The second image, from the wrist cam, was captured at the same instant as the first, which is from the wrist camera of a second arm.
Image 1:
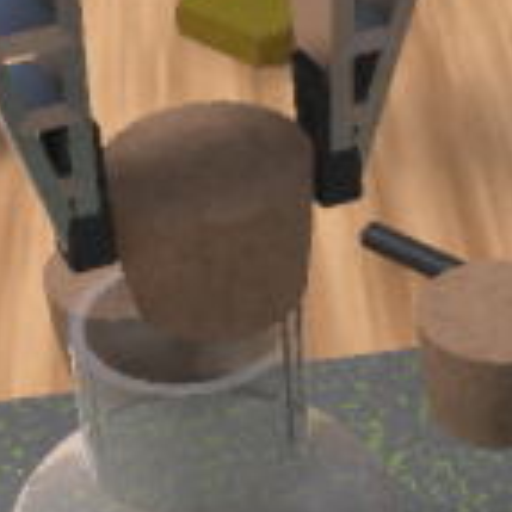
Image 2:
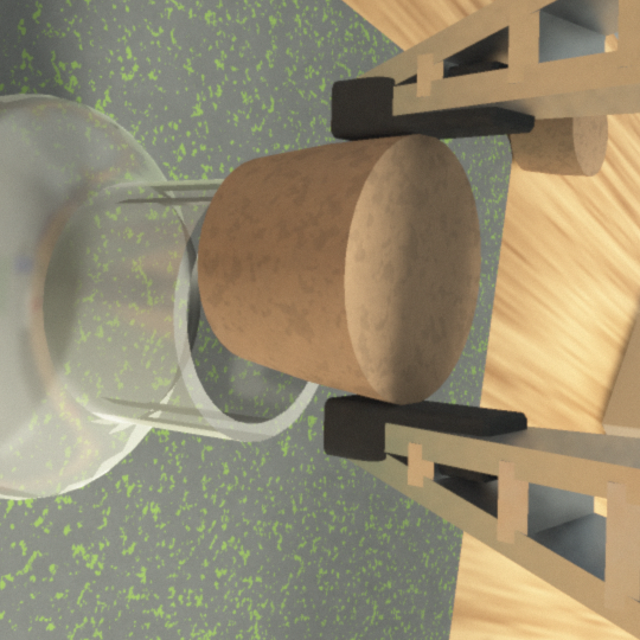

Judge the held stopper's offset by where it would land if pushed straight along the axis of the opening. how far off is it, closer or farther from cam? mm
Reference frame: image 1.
farther, 4.7 mm
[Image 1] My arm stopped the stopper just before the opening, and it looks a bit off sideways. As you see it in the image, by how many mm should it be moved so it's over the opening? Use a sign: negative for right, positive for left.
+5.6 mm
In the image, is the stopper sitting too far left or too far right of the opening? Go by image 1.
Right
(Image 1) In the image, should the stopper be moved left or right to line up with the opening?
Left
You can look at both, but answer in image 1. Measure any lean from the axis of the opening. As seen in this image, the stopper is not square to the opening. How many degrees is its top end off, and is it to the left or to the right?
2 degrees, to the left
